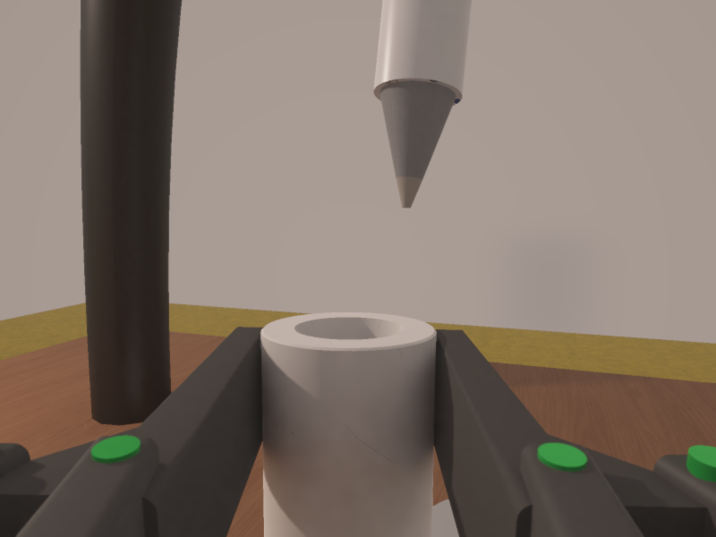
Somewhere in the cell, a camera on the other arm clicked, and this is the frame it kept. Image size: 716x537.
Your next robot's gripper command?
Tilt the held marker's back end 5° to the left and 6° nearer to the camera, pivoting on its leading end. Move the held marker 11.4 mm to the left and 4.1 mm nearer to the camera. Then guide it straight in.
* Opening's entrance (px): (348, 327)
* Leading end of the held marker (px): (406, 207)
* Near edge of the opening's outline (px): (345, 339)
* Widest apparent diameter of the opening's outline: 108 px
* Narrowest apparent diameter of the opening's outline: 23 px
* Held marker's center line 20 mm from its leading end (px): (416, 108)
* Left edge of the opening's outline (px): (294, 326)
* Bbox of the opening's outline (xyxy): [294, 317, 402, 339]
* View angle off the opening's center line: 78°
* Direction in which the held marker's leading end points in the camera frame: [-0.10, 1.00, 0.00]
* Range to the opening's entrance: 10.3 cm

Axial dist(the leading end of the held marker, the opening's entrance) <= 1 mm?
No
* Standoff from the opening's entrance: 23.9 mm
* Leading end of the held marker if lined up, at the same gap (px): (348, 206)
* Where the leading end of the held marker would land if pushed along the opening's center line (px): (404, 323)
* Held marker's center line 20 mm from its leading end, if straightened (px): (407, 105)
